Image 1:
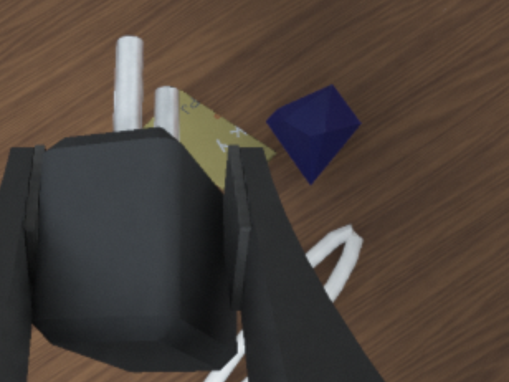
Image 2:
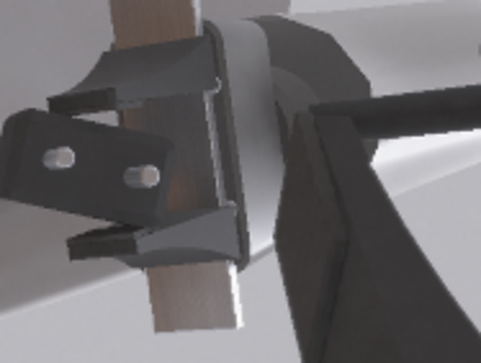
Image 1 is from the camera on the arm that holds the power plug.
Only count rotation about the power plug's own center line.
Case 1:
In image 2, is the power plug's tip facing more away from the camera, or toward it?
Toward

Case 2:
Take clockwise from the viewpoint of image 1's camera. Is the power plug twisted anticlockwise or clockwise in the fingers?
Anticlockwise

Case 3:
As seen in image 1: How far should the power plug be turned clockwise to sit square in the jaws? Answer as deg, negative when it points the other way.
20
